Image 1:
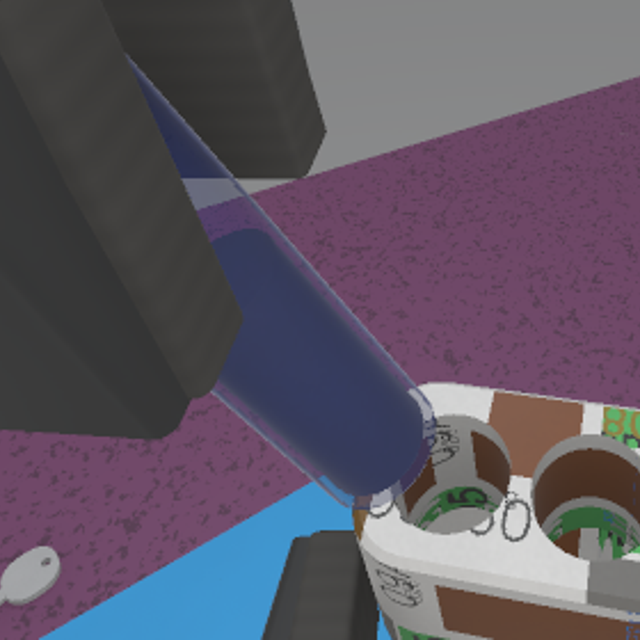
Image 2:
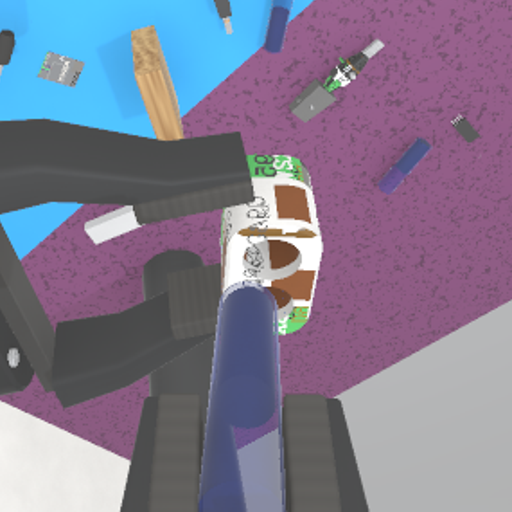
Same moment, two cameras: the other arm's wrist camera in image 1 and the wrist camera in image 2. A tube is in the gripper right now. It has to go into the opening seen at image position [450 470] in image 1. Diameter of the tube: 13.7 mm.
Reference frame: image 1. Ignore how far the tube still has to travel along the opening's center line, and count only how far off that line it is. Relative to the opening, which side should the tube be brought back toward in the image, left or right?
Right

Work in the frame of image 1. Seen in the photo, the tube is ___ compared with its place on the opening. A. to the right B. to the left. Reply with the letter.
B

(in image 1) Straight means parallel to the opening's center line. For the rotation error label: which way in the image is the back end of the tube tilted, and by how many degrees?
Left, 20°

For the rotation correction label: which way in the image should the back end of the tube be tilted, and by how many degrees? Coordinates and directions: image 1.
Right, 20°

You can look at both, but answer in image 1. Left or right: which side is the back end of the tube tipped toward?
Left

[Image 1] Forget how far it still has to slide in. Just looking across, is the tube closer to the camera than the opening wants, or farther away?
closer
